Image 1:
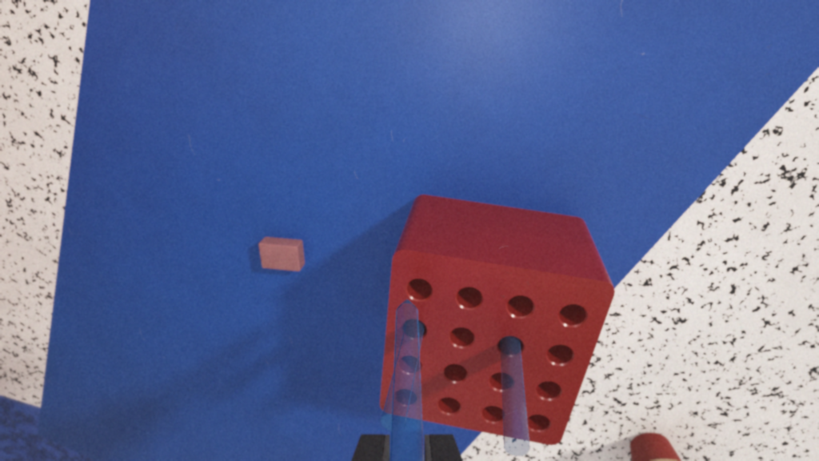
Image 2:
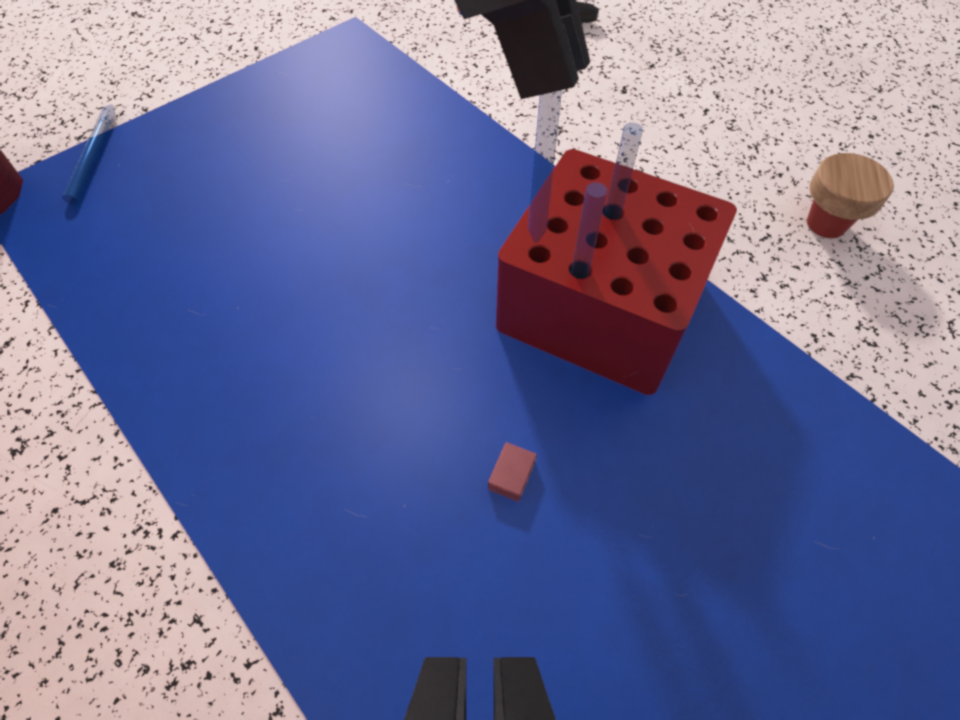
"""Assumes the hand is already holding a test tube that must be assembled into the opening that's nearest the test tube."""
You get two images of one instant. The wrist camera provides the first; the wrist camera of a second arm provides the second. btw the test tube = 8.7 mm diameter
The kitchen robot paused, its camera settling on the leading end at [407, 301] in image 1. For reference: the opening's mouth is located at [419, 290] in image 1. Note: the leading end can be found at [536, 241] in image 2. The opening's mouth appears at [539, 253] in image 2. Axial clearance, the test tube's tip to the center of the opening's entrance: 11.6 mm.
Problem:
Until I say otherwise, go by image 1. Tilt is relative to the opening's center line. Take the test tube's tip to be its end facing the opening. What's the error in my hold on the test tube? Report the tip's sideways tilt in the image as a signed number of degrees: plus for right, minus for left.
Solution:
-8°
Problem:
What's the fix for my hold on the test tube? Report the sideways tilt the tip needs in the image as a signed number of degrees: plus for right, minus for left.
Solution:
8°
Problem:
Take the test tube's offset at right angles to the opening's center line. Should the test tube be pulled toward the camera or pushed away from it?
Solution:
pushed
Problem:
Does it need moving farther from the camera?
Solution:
Yes.
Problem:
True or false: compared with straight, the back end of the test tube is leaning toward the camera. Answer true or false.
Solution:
true
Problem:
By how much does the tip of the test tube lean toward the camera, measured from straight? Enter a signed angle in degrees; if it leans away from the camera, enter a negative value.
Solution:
-5°
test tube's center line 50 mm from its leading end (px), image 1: [407, 390]
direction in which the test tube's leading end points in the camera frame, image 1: [0.00, -0.40, 0.92]
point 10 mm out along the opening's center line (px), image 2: [541, 239]
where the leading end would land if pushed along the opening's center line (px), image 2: [534, 257]
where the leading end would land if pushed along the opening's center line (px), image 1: [411, 286]
